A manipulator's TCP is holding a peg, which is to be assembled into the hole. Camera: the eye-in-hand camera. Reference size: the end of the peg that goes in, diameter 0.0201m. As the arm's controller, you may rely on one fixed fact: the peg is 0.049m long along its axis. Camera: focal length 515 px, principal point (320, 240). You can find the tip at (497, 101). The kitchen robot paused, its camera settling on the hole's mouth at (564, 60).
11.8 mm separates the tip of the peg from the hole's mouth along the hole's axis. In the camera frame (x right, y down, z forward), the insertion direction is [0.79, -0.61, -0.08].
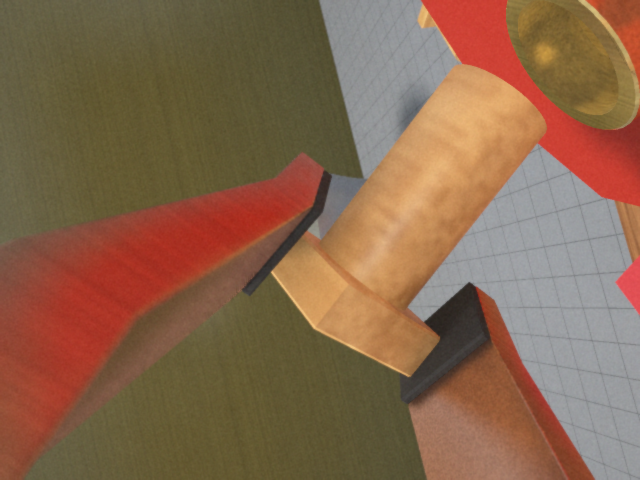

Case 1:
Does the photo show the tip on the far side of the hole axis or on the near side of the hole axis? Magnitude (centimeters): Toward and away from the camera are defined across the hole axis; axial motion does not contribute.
Far side, 0.3 cm
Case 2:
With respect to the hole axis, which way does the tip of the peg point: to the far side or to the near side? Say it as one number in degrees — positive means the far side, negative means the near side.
-1
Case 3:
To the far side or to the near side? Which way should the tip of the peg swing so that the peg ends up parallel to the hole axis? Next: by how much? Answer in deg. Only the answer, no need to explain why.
Far side, 1 degree
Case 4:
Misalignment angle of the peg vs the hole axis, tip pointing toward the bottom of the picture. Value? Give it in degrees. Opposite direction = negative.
-15
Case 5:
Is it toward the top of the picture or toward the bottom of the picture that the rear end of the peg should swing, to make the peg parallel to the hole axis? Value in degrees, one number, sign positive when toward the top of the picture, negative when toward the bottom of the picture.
15
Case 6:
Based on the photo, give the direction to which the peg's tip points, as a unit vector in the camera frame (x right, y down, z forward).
[0.60, -0.79, -0.09]
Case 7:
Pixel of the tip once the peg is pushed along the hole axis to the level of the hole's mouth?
(551, 59)
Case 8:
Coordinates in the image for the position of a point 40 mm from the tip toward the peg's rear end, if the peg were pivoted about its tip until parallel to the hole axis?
(321, 238)
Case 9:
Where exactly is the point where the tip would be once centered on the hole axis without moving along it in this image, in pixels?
(508, 104)
